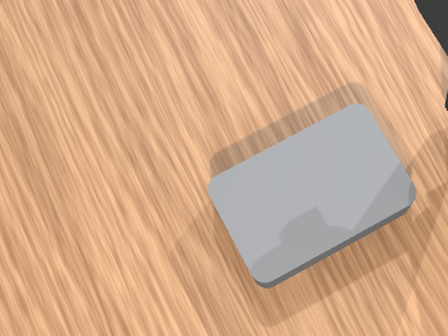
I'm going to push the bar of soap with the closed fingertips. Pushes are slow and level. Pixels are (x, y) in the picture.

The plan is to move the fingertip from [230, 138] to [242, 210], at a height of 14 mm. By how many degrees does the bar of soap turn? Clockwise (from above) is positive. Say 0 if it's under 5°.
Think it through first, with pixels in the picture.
In the picture, it goes mostly down.
The center of mass is at [311, 196].
The push's line passes left of the center of mass.
Pushing down, left of the center of mass, turns it counterclockwise.
Answer: -27
